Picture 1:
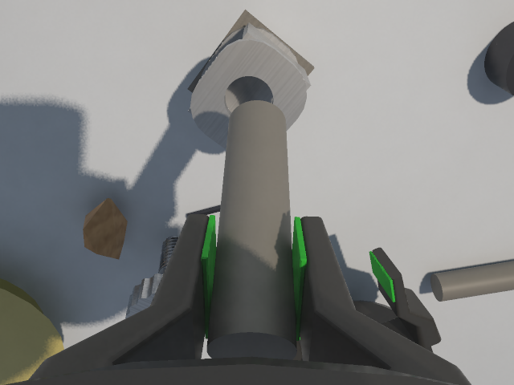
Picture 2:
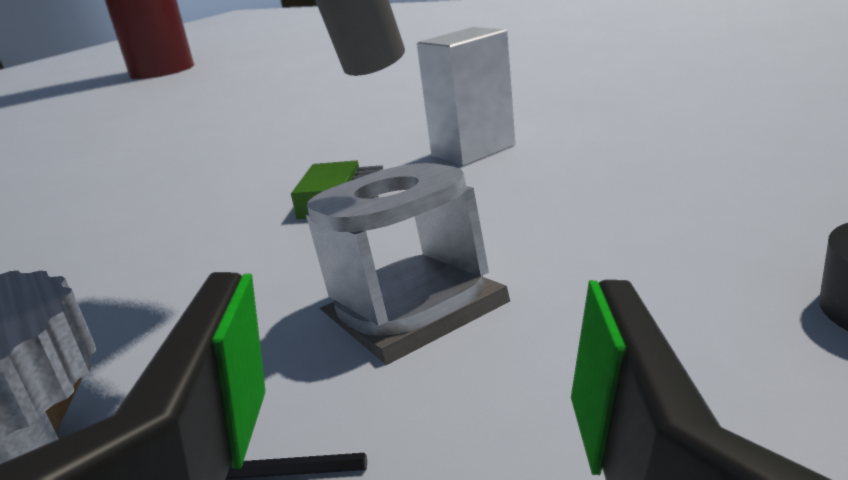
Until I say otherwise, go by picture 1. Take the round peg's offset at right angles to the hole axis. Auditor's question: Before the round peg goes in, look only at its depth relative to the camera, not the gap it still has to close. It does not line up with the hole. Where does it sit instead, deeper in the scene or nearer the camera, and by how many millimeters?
Nearer the camera, 3.3 mm
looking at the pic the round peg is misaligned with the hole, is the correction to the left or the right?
to the left
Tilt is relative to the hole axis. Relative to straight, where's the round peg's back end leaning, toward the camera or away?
It's leaning away from the camera.
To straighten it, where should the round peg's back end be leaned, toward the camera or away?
It should be leaned toward the camera.
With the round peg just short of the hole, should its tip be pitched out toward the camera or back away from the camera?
Back away from the camera
